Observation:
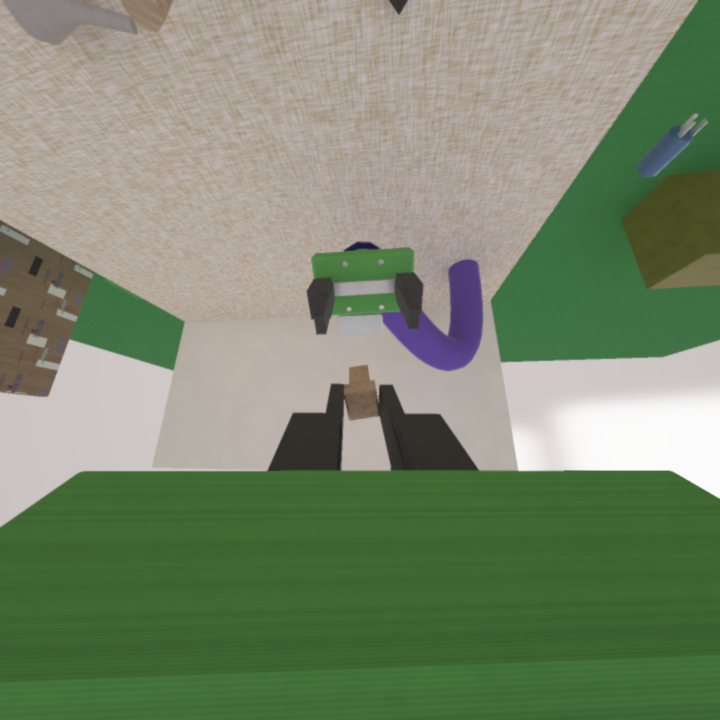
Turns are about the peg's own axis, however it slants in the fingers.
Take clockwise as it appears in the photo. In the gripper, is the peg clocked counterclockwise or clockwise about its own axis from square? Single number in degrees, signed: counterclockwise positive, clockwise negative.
10.8

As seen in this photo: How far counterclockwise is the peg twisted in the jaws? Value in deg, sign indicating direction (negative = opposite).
10.8

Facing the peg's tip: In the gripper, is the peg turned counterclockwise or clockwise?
Clockwise
